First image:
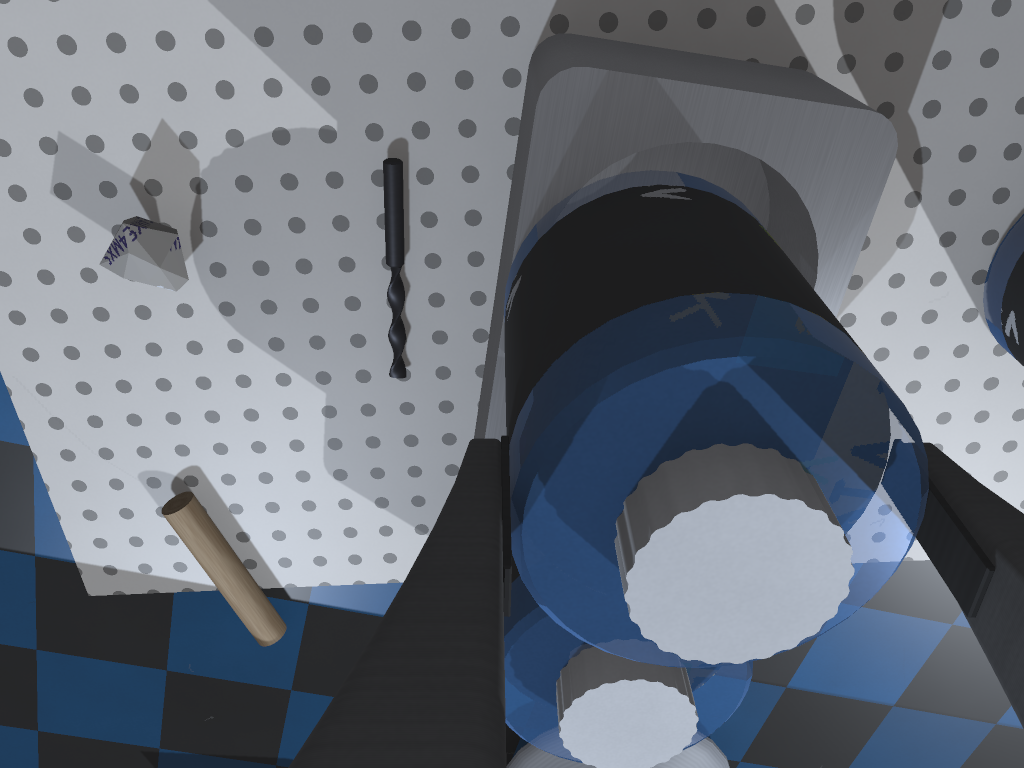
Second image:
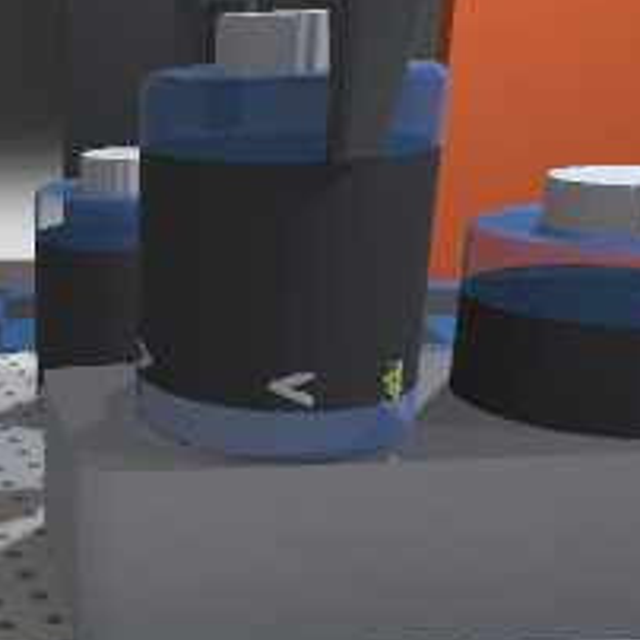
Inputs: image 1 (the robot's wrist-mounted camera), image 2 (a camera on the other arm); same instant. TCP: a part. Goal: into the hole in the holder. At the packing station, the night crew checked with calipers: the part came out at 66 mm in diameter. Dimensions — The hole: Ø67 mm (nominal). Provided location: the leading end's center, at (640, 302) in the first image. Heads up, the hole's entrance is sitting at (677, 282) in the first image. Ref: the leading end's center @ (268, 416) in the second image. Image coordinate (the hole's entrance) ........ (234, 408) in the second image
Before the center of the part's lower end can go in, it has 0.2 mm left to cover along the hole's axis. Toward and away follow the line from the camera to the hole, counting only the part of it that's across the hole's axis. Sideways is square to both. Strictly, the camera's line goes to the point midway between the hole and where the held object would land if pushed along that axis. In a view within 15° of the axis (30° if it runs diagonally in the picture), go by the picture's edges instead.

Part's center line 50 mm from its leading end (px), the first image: (678, 413)
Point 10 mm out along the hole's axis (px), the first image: (685, 300)
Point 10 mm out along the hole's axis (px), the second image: (236, 370)
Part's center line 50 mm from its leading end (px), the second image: (280, 217)
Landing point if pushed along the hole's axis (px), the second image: (268, 417)
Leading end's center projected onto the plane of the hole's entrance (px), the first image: (640, 302)
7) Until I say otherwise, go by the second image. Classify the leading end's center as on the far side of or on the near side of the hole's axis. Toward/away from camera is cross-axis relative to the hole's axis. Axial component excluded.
Near side
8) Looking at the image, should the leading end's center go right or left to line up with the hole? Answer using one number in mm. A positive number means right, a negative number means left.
-8.3
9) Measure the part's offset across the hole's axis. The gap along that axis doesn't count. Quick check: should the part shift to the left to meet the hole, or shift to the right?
It should shift to the left.
